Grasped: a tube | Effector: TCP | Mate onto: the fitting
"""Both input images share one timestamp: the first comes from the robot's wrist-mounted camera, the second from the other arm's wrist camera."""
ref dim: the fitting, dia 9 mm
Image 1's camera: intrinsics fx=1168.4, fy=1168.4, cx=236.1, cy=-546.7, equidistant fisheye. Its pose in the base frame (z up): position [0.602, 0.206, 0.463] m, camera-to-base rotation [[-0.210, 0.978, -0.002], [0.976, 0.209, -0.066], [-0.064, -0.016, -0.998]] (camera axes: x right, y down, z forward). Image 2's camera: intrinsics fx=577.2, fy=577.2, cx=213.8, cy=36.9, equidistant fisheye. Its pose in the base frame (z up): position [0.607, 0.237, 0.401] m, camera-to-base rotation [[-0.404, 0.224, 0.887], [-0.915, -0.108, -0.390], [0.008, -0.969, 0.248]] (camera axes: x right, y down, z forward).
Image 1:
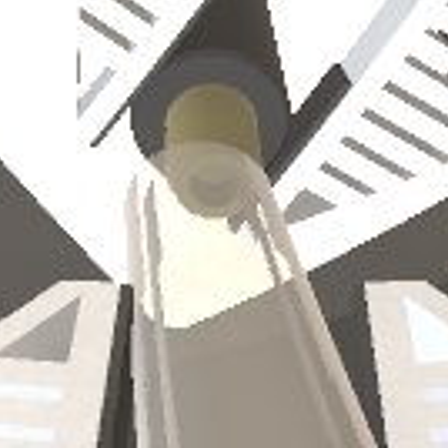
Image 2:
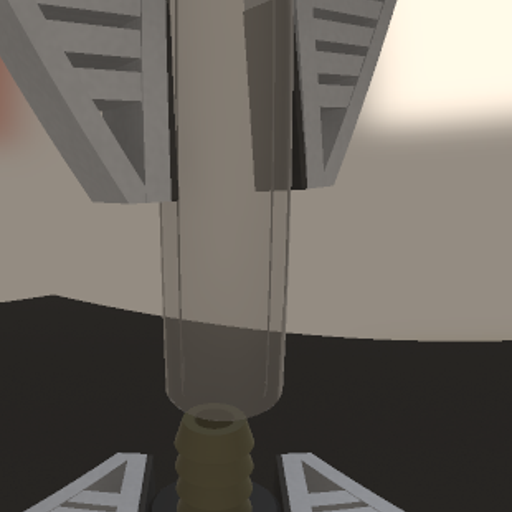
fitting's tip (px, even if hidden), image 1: (214, 186)
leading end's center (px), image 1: (198, 206)
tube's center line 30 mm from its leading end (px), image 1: (237, 380)
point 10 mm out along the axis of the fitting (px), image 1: (217, 240)
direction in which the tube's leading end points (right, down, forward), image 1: [-0.11, 0.23, 0.97]
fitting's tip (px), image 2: (214, 418)
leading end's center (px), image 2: (224, 388)
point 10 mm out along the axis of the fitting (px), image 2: (214, 342)
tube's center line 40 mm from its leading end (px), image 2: (224, 22)
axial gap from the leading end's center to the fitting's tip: 4 mm
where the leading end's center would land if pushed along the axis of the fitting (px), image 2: (224, 414)
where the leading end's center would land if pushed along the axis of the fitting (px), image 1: (198, 187)

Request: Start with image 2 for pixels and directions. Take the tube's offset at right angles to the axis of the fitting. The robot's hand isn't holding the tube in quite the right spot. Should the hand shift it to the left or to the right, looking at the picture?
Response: It should shift it to the left.

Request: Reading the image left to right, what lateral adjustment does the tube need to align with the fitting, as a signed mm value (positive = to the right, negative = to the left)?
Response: -1 mm

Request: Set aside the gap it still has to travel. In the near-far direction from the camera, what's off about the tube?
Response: It's too far from the camera.

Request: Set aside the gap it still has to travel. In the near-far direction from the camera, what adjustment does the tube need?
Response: Move it nearer the camera.

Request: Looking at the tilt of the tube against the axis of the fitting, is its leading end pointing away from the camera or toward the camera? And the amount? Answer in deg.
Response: away, 6.4°

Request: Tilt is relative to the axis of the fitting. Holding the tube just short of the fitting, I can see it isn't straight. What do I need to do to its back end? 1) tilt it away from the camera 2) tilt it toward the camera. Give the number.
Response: 1

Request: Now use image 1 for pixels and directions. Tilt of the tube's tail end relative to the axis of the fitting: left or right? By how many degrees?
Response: right, 4.0°

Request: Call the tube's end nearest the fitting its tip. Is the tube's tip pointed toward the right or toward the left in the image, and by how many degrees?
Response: Toward the left, 4.0°
